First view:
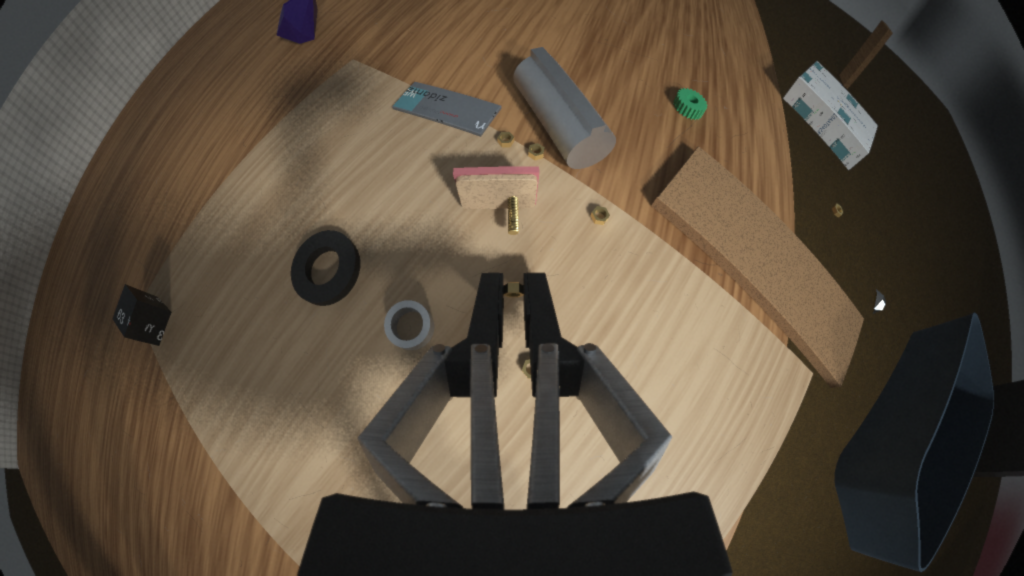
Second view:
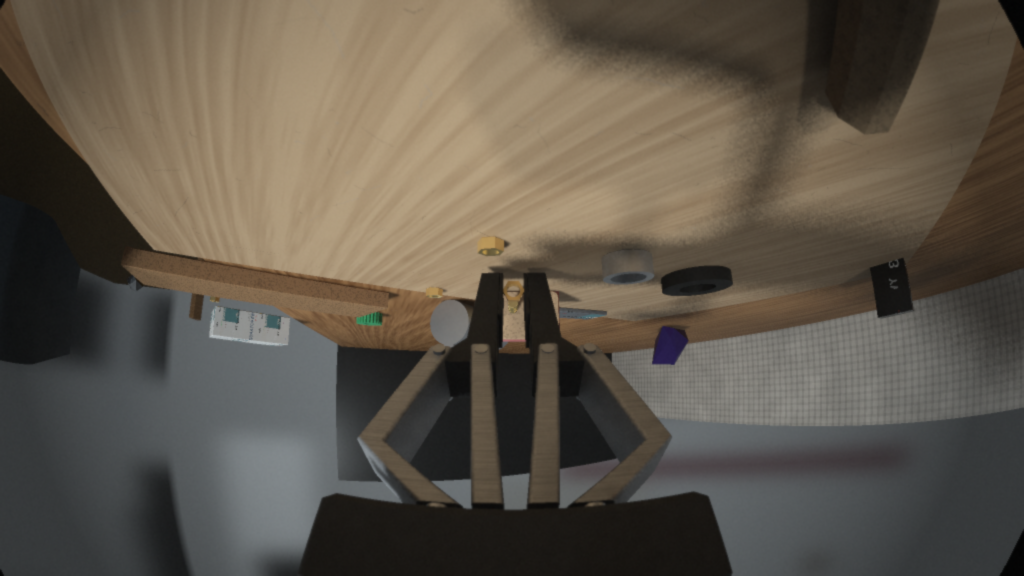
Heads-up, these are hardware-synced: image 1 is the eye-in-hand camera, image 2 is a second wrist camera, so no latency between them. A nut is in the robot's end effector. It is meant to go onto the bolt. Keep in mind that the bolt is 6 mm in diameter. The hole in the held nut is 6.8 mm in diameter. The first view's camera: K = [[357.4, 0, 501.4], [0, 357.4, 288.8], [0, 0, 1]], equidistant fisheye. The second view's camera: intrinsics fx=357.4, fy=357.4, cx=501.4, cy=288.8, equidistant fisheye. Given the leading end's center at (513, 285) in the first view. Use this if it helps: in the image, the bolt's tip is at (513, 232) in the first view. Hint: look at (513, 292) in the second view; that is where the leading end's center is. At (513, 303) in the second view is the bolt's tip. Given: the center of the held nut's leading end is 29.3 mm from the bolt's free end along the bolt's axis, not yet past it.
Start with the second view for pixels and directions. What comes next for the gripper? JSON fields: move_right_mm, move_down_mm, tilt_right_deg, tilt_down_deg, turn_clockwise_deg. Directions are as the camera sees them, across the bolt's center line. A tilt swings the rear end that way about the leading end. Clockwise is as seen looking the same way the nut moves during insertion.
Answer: {"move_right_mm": -0.2, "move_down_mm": 0.0, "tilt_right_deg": 0, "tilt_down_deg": 0, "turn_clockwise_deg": 0}
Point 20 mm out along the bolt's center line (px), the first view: (513, 268)
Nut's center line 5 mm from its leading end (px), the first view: (513, 294)
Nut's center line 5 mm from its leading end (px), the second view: (513, 290)
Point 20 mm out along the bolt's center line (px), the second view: (513, 296)
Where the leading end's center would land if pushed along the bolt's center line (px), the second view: (513, 303)
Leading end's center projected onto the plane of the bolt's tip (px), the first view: (512, 232)
